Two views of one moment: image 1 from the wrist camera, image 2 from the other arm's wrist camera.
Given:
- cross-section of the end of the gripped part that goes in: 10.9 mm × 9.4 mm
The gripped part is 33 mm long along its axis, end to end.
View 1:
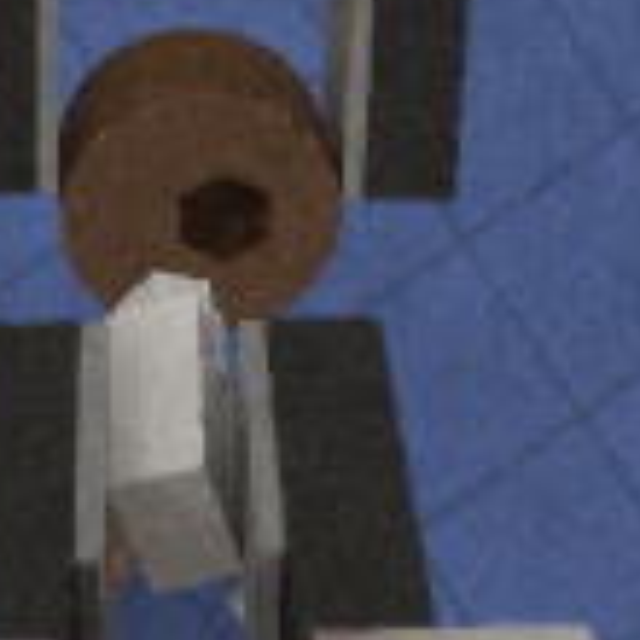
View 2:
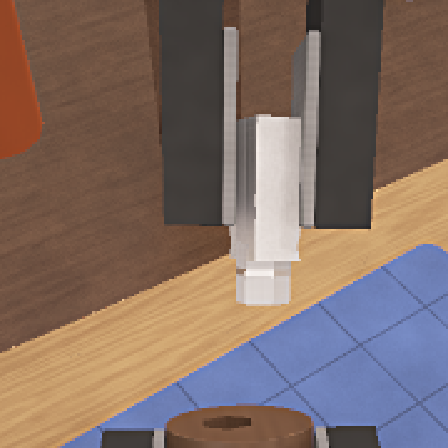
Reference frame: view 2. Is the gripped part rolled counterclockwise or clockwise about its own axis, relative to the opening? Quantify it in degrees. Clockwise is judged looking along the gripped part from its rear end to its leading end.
Counterclockwise, 17 degrees
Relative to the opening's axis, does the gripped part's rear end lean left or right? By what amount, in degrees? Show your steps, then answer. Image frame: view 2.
Leading end at (262, 302)
30 mm back along its center line: (265, 138)
If it were straight, that would be at (259, 138)
The difference has a component of 6.6 px right
At about 5.34 px/mm, that's 6.6 / 5.34 = 1.2 mm
Its rear end leans asin(1.2 / 30) = 2° that way, so its leading end points left
Final answer: Right, 2 degrees
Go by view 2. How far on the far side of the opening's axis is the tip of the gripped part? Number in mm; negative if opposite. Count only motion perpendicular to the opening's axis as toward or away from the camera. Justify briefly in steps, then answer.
View 2: leading end at (262, 302), opening at (227, 422)
View 1: leading end at (170, 312), opening at (225, 218)
Let g be the gap along the axis, d the offset away from view 2's camera, and s the offset to the right in view 2
s ≈ 8.0 mm
In view 2 it looks 23.6 mm out along the axis: 0.97 g + 0.25 d - 0.01 s = 23.6
In view 1 it looks 8.3 mm out along the axis: 0.53 g + 0.83 d - 0.17 s = 8.3
Solving: g = 25.6 mm, d = -4.7 mm
Final answer: -4.7
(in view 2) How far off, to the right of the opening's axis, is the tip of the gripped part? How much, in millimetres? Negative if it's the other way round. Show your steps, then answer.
Leading end at (262, 302), opening at (227, 422)
Gap along the axis ≈ 25.6 mm
Pushed straight in, it lands at (265, 426)
Its miss has a component of 37.8 px right
Scale that way ≈ 4.71 px/mm
Offset = 37.8 / 4.71 = 8.0 mm
Final answer: +8.0
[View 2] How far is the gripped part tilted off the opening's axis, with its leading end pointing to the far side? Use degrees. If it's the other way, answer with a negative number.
0
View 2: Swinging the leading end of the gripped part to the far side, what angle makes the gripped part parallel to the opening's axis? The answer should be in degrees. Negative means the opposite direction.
0
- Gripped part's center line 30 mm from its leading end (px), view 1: (177, 508)
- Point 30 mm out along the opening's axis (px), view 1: (250, 377)
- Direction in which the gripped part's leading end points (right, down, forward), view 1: [-0.07, -0.63, 0.77]
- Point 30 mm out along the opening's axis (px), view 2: (222, 278)
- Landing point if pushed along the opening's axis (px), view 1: (155, 180)
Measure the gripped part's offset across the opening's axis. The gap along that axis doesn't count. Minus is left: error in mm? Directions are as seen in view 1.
-7.1 mm
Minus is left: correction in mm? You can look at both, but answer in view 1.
7.1 mm
